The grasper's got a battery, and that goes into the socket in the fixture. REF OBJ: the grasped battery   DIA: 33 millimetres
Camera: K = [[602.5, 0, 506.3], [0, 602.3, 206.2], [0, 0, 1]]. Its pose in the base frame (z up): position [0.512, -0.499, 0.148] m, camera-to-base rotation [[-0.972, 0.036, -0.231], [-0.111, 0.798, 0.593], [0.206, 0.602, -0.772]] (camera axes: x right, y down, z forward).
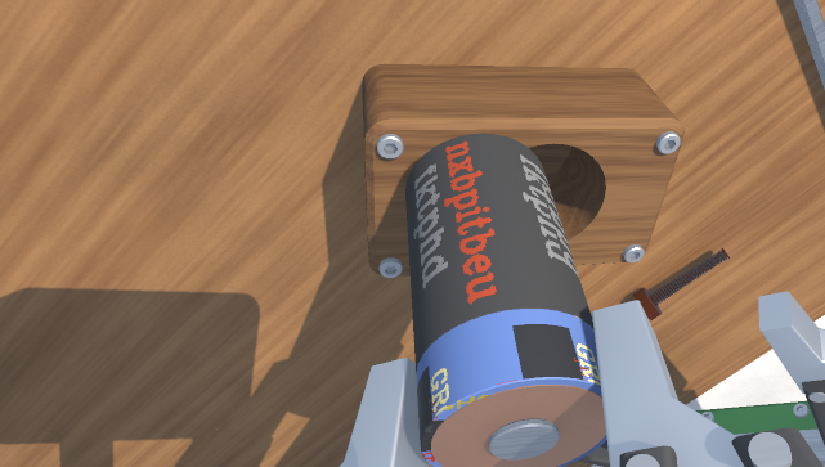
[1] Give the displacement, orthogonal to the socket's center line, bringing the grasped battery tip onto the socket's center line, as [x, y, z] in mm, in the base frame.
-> [-18.6, 7.1, 0.0]

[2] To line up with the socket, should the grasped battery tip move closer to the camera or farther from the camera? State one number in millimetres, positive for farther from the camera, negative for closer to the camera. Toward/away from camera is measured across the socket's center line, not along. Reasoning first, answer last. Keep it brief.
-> Tip at (476, 190), socket at (543, 200)
Gap along the axis ≈ 4.5 mm
Pushed straight in, it lands at (473, 179)
Its miss has a component of 43.3 px closer to the camera
Scale that way ≈ 3.18 px/mm
Offset = 43.3 / 3.18 = 13.6 mm
Answer: 13.6

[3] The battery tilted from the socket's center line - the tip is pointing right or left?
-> Right

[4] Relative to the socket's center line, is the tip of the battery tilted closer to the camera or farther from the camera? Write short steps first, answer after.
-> If it were straight, the battery would be seen about 37° from end-on
It's seen about 41° from end-on
Its tail end leans 41 - 37 = 4° farther from the camera, so its tip points closer to the camera
Answer: Closer

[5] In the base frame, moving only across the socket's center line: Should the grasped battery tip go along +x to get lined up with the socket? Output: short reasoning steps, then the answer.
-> Move right ≈ 14.5 mm, along [-0.92, -0.38, 0.00]
Move farther from the camera ≈ 13.6 mm, along [-0.38, 0.92, 0.00]
x: 14.5 × -0.92 + 13.6 × -0.38 = -18.5 mm
Answer: No

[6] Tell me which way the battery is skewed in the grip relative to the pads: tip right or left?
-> Left

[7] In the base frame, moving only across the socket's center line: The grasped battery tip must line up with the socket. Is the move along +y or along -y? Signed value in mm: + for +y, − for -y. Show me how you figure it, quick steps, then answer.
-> Move right ≈ 14.5 mm, along [-0.92, -0.38, 0.00]
Move farther from the camera ≈ 13.6 mm, along [-0.38, 0.92, 0.00]
y: 14.5 × -0.38 + 13.6 × 0.92 = 7.0 mm
Answer: 7.0

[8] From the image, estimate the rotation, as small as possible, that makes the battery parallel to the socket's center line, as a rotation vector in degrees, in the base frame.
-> [5, -2, 0]

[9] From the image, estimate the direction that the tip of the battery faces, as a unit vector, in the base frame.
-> [-0.04, -0.09, -1.00]
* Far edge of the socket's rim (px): (557, 245)
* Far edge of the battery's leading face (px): (495, 235)
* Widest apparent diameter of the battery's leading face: 141 px
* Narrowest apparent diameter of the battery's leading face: 105 px
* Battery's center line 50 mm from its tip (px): (511, 376)
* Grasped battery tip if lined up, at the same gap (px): (547, 210)
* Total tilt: 5 degrees
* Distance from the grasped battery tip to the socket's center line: 19.9 mm
